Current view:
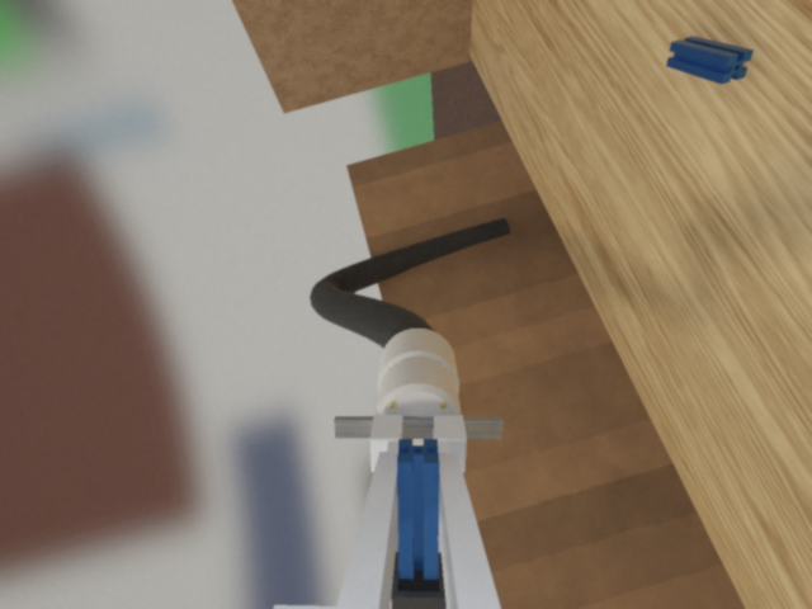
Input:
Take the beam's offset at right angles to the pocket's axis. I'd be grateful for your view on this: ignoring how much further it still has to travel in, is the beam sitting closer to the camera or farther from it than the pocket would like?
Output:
farther
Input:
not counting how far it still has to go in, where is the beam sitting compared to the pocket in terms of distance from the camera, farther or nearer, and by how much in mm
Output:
farther, 2 mm
